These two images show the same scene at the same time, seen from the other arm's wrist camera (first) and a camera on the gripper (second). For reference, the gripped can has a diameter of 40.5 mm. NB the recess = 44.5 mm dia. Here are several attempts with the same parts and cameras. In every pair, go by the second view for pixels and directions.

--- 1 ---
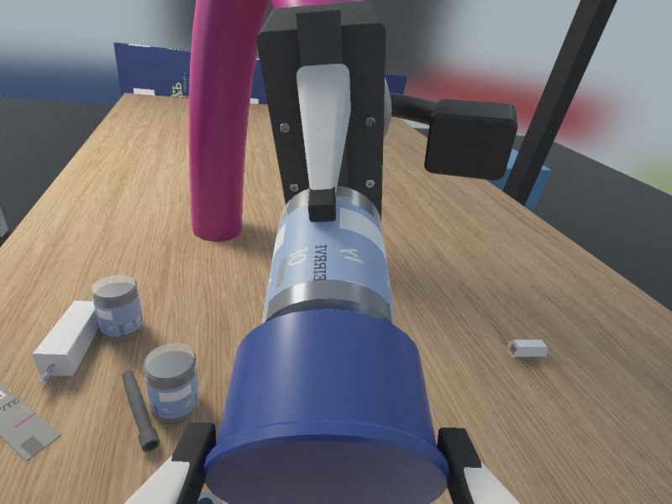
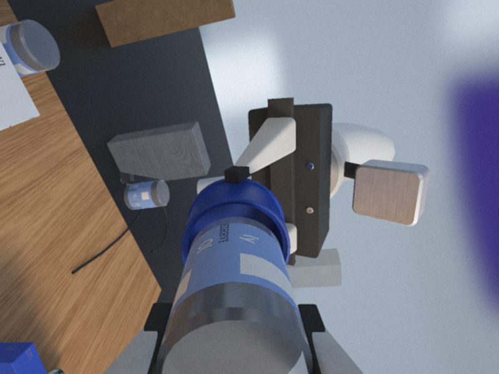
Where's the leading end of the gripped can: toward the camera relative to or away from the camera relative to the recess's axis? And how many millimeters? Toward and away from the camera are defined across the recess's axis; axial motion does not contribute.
0.0 mm
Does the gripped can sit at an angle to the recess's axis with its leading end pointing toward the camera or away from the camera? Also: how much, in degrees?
0°
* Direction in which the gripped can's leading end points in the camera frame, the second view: [-0.03, -0.30, 0.95]

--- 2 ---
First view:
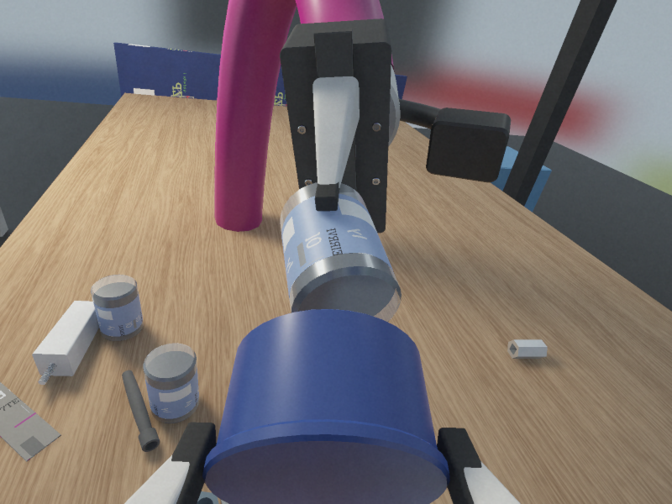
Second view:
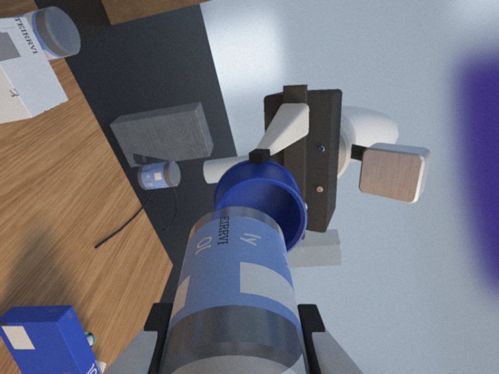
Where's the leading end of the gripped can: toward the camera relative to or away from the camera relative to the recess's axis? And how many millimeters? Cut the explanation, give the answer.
7.3 mm toward
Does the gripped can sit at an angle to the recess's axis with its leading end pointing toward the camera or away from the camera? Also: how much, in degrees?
10° toward
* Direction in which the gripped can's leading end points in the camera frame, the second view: [-0.01, -0.52, 0.86]

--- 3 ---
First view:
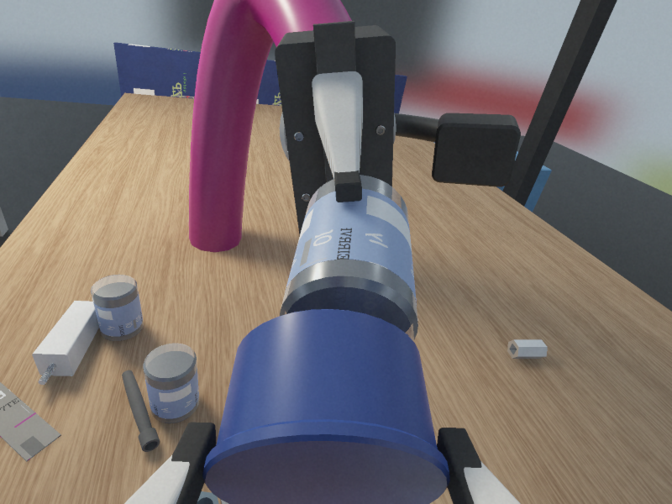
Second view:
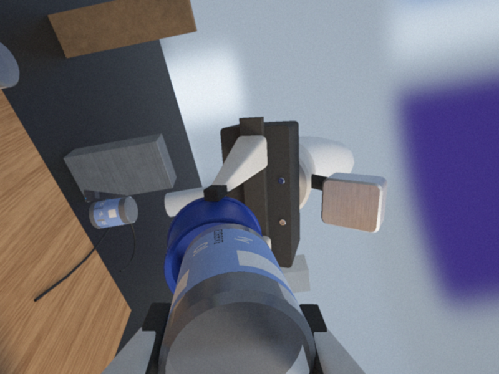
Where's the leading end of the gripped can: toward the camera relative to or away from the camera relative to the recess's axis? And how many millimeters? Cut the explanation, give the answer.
5.2 mm toward
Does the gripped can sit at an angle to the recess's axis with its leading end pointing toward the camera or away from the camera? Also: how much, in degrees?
5° away
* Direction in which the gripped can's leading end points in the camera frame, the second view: [-0.10, -0.17, 0.98]

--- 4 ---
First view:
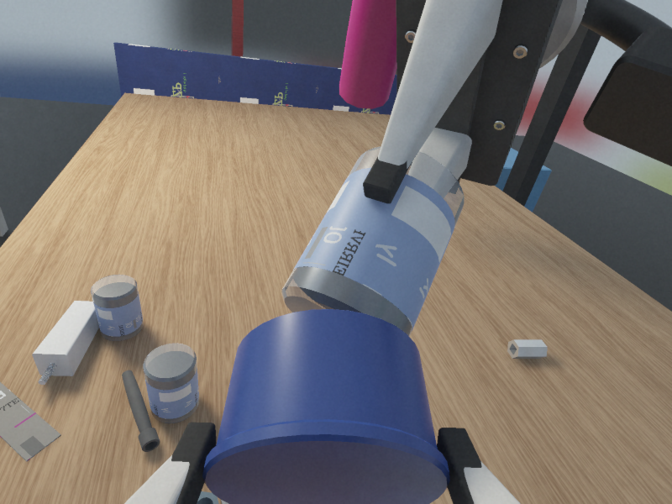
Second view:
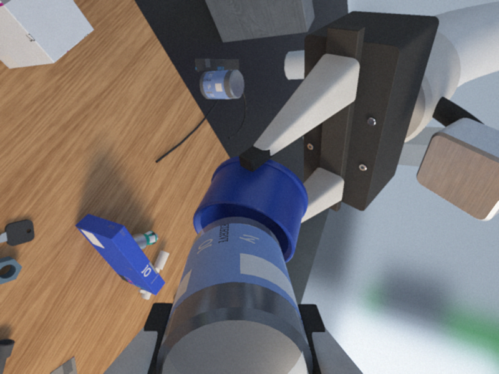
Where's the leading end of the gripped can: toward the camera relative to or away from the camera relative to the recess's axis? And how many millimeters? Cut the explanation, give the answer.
3.0 mm toward
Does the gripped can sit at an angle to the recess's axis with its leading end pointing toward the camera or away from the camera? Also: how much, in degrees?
32° away
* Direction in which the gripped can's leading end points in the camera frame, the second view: [-0.03, -0.30, 0.95]

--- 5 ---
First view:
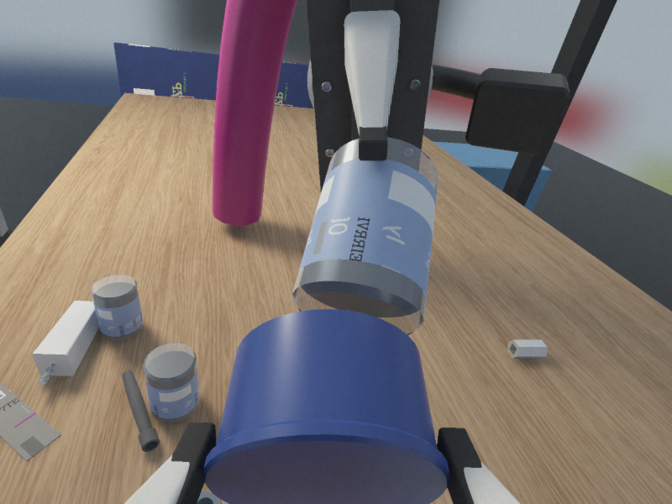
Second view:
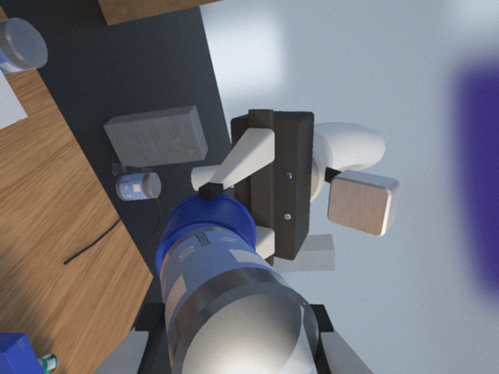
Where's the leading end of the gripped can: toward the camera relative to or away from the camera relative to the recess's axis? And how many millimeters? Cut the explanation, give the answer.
8.4 mm toward
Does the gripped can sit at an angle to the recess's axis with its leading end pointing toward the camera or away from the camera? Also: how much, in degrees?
16° away
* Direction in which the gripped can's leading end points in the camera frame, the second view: [-0.33, -0.13, 0.94]

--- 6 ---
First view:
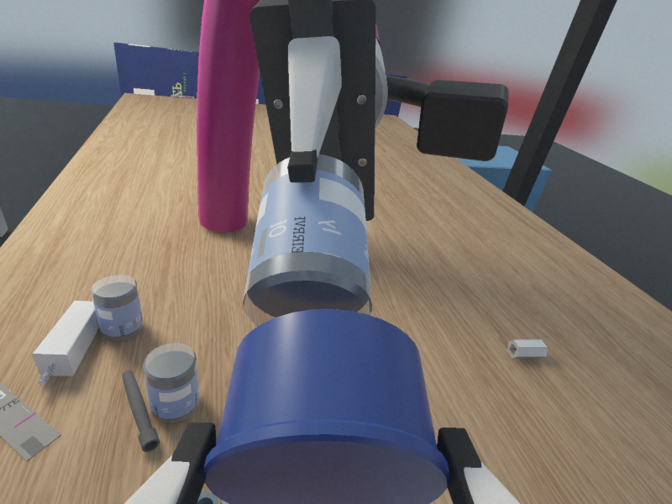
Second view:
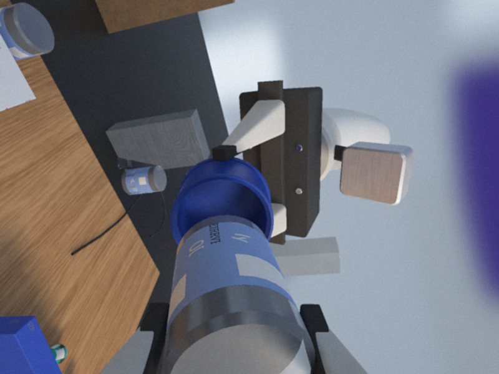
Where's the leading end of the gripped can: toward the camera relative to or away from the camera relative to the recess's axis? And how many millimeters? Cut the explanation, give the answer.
6.3 mm away
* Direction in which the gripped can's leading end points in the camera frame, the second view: [-0.15, -0.33, 0.93]
